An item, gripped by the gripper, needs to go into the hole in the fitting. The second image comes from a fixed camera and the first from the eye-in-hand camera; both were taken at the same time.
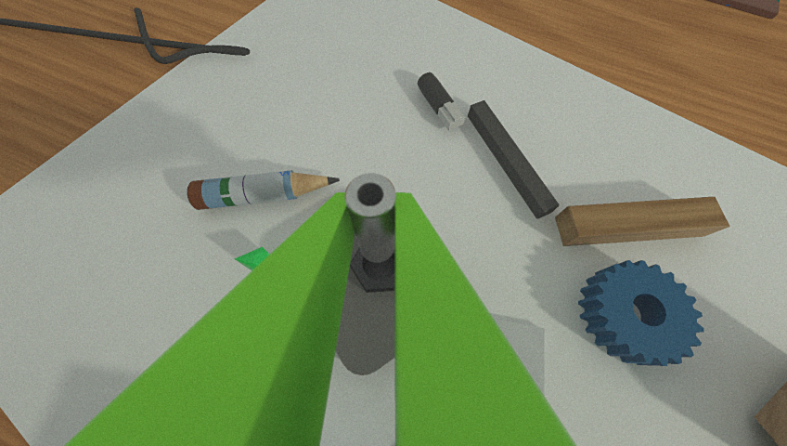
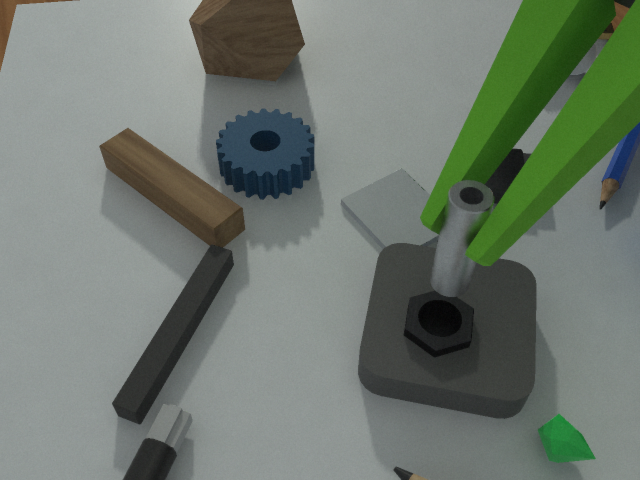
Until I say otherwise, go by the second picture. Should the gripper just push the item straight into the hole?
Yes. It's lined up and straight, so guide it straight in.
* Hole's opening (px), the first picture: (379, 262)
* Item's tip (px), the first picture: (377, 245)
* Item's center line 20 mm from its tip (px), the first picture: (374, 228)
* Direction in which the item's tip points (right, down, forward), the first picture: [0.00, 0.38, 0.92]
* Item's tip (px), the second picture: (449, 280)
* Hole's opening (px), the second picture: (440, 317)
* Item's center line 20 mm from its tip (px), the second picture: (458, 247)
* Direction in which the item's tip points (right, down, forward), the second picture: [-0.01, 0.63, 0.78]
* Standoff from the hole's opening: 2.6 cm
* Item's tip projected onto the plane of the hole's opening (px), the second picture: (440, 318)
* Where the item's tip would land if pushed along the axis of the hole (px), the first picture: (379, 262)
